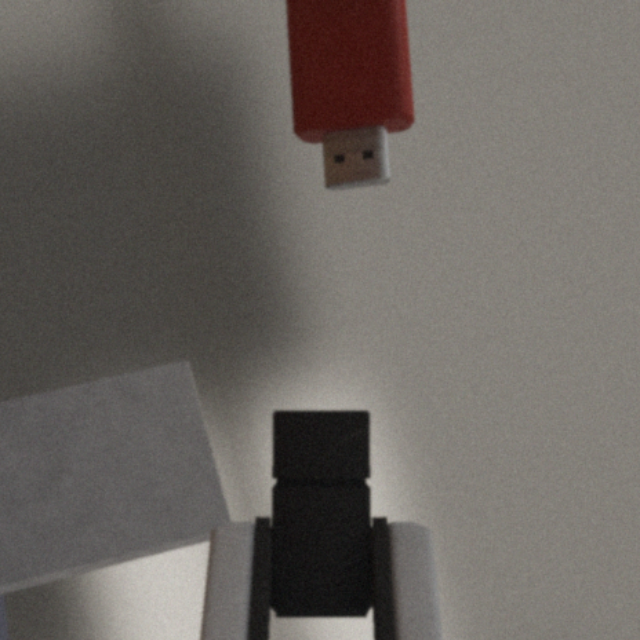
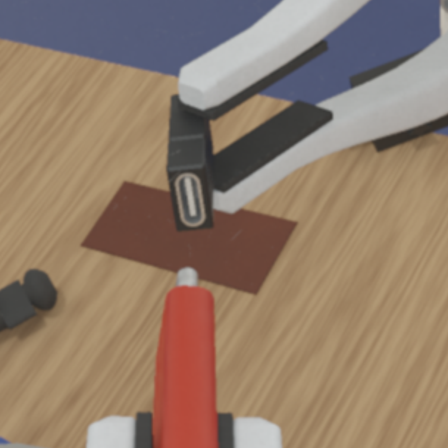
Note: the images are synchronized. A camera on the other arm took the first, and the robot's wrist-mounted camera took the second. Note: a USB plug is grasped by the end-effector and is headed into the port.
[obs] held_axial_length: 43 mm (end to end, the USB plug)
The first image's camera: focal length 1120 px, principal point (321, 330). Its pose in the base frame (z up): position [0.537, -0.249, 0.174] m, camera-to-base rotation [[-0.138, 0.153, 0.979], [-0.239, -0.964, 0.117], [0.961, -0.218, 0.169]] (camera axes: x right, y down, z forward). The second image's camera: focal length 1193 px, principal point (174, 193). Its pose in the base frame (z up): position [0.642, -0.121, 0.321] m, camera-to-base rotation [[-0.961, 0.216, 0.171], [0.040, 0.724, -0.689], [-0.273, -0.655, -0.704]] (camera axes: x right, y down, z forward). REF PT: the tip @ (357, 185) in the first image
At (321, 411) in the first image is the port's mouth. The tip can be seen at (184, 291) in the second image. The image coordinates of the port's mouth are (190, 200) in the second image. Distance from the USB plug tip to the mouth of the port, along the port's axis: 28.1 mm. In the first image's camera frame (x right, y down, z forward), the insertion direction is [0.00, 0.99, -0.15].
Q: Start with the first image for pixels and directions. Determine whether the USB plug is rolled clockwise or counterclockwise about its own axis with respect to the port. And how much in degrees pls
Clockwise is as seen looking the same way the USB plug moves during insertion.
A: clockwise, 15.2°
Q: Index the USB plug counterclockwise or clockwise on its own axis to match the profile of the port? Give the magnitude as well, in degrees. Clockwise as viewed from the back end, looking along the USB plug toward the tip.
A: counterclockwise, 15.2°
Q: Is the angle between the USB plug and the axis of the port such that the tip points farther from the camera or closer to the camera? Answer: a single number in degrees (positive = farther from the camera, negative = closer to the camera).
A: 0.5
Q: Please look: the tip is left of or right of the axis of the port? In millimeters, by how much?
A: right, 4.5 mm
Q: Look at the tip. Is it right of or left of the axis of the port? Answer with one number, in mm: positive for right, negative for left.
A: 4.5
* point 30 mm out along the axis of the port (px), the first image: (321, 171)
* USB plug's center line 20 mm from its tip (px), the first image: (347, 32)
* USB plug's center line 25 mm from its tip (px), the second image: (183, 441)
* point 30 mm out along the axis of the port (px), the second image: (186, 329)
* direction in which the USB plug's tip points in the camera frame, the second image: [0.01, -0.59, 0.81]
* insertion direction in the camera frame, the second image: [0.03, -0.54, 0.84]
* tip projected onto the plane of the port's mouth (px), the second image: (188, 174)
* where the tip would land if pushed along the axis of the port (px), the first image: (358, 411)
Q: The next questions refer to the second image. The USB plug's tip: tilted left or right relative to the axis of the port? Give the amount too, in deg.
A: left, 0.9°
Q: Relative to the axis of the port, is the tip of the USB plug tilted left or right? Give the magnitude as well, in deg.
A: left, 0.9°
